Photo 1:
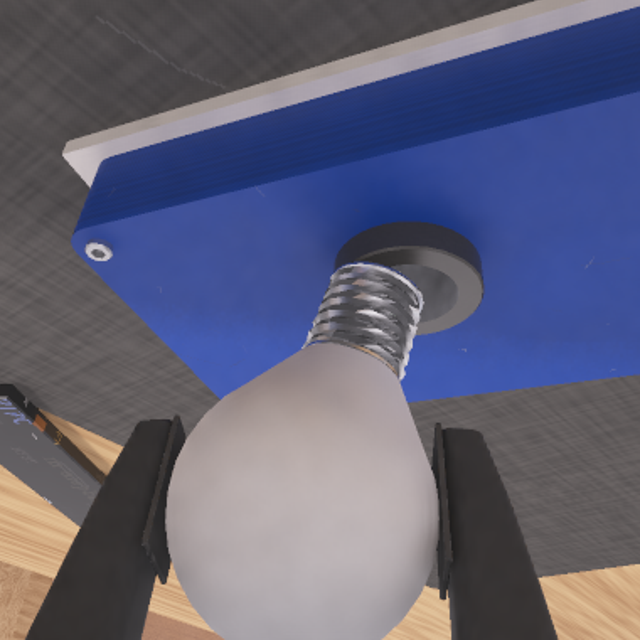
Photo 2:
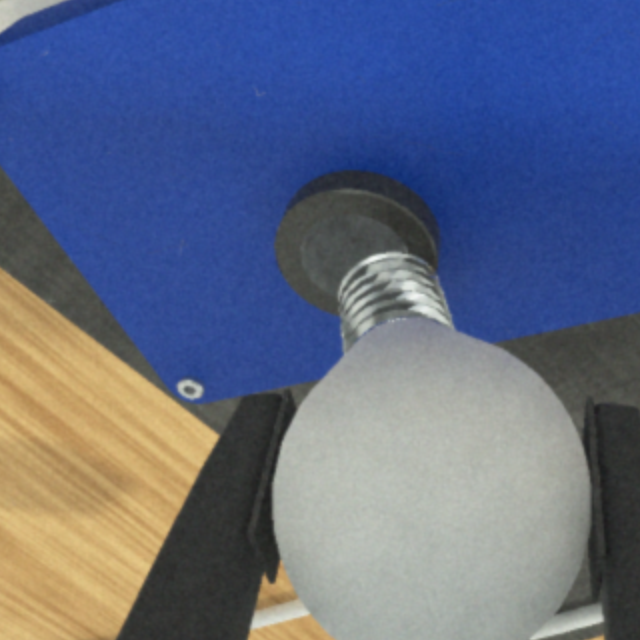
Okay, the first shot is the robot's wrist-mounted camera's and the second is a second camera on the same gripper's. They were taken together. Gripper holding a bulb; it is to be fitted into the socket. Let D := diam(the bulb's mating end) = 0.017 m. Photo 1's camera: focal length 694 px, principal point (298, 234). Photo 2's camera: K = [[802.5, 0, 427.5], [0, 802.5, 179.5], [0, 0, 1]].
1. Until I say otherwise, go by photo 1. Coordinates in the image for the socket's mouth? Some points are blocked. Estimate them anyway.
(407, 295)

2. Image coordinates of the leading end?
(377, 290)

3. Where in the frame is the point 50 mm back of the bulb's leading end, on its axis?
(274, 589)

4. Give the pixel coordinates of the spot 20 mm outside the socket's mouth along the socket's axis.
(411, 396)

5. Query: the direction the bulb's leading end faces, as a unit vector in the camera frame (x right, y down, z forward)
[0.34, -0.74, 0.58]

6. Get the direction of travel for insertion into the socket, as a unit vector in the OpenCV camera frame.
[0.07, -0.75, 0.65]

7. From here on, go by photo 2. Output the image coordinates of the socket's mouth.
(355, 259)

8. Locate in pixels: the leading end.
(388, 291)

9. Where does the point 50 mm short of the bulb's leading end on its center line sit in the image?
(450, 574)

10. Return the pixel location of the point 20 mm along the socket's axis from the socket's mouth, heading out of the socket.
(331, 347)

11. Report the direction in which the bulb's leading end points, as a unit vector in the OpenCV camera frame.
[-0.18, -0.50, 0.85]

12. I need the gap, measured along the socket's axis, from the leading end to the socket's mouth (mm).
2.2 mm

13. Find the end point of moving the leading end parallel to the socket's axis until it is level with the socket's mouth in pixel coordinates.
(390, 282)

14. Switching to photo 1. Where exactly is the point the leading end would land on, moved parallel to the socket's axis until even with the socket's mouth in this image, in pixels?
(377, 280)

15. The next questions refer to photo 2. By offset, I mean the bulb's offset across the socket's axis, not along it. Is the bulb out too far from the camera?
Yes

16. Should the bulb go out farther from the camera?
No

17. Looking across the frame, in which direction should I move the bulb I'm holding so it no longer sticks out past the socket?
To the left.

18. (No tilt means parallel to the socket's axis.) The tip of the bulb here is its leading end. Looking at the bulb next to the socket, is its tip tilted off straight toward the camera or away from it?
Its tip is tilted off away from the camera.

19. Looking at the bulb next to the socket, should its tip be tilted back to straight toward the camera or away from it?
Its tip should be tilted back toward the camera.

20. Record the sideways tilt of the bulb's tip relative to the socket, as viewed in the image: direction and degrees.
Left, 15°

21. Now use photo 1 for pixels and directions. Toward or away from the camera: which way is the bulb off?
Toward the camera

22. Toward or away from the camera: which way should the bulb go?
Away from the camera
